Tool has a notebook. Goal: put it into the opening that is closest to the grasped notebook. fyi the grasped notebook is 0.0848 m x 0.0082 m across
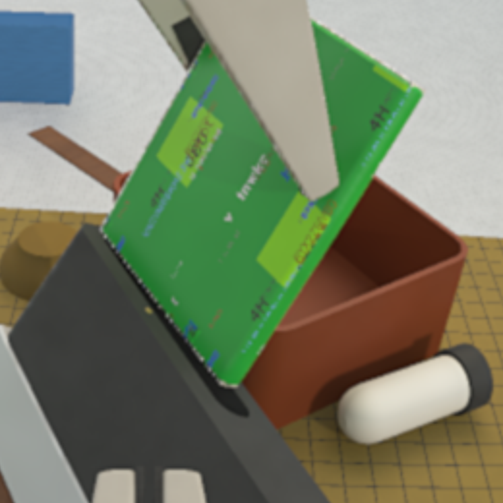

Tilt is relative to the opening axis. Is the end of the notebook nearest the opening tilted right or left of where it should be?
right
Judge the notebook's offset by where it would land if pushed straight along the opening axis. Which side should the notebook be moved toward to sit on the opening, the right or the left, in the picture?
right
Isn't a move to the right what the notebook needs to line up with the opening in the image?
Yes
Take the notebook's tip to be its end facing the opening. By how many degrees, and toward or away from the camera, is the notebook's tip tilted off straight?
3 degrees, away from the camera.
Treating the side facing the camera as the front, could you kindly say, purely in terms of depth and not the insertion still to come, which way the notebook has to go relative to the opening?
Toward the front
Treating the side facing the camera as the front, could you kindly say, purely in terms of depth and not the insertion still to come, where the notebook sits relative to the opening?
Behind it
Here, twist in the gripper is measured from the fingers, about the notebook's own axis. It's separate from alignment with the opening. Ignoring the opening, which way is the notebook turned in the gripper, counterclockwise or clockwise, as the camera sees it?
It's turned counterclockwise in the gripper.
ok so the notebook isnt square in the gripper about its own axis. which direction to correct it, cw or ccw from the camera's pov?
cw
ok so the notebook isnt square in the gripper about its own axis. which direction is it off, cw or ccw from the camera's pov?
ccw
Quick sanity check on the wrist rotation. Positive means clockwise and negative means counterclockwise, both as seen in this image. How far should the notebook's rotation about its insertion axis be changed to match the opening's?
2°
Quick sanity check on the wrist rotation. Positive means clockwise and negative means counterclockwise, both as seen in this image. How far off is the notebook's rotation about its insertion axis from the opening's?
-2°
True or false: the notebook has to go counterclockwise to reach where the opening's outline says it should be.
False.
